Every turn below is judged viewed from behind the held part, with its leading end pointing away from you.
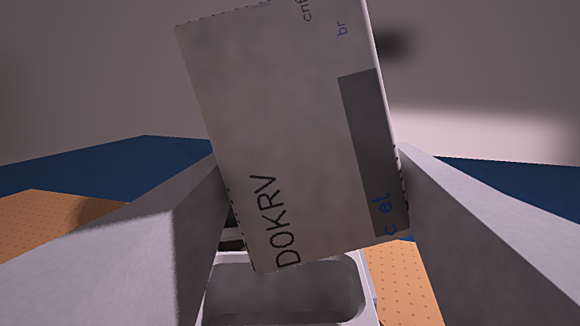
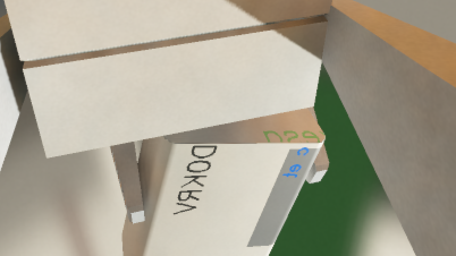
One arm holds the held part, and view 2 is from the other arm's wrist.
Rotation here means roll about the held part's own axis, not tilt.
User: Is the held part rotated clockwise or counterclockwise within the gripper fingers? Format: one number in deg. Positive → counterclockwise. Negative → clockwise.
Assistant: 2
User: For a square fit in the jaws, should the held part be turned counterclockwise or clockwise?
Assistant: clockwise
